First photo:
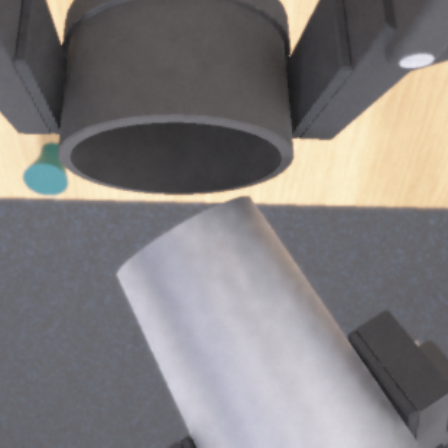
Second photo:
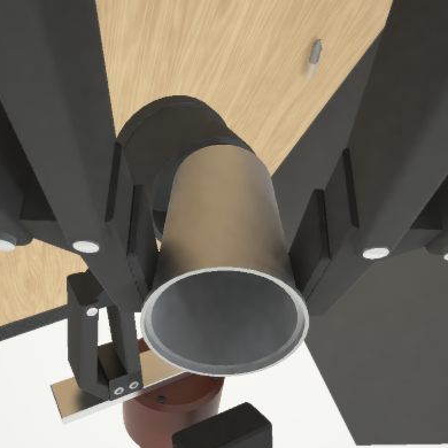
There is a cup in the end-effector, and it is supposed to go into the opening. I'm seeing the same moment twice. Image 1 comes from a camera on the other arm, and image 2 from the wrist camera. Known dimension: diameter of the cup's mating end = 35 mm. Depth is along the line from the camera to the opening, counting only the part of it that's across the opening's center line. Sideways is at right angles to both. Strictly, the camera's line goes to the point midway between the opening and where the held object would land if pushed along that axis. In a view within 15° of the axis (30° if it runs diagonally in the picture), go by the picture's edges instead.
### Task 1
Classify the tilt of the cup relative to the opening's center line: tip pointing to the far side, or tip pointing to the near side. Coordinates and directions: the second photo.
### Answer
far side
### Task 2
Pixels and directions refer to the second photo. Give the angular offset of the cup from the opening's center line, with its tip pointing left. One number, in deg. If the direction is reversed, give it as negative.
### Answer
-22
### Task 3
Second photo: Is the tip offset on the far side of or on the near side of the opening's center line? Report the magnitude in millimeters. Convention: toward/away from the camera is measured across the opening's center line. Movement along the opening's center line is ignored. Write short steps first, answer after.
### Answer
The second photo: tip at [222, 190], opening at [206, 198]
The first photo: tip at [185, 237], opening at [175, 163]
Let g be the gap along the axis, d the offset away from the second photo's camera, and s the offset to the right in the second photo
s ≈ 6.1 mm
In the second photo it looks 1.8 mm out along the axis: 0.71 g + 0.7 d - 0.02 s = 1.8
In the first photo it looks 16.8 mm out along the axis: 0.95 g - 0.25 d + 0.21 s = 16.8
Solving: g = 13.5 mm, d = -10.9 mm
Final answer: near side, 10.9 mm
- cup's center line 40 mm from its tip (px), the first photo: [285, 413]
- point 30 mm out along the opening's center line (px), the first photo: [174, 309]
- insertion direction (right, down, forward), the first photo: [0.02, -0.90, 0.43]
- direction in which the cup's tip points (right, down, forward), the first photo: [-0.48, -0.79, 0.38]
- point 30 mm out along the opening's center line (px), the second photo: [247, 243]
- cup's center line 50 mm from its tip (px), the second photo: [223, 291]
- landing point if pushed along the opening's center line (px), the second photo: [204, 171]
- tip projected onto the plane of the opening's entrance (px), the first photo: [185, 180]
